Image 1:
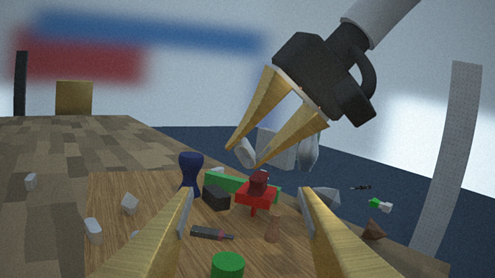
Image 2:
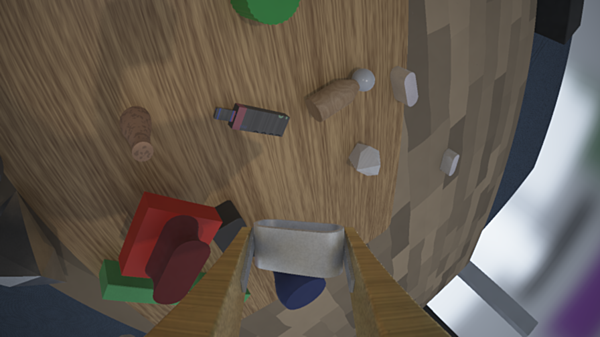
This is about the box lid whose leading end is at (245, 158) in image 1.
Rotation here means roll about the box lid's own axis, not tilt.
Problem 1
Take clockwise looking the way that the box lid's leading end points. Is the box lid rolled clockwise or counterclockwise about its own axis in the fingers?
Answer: counterclockwise

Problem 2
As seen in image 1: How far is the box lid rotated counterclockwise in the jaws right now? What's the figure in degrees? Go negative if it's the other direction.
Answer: -21

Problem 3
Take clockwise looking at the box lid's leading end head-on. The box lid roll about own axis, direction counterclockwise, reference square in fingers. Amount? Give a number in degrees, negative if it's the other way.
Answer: -21

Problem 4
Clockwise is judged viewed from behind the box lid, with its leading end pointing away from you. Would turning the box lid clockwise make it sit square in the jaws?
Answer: yes
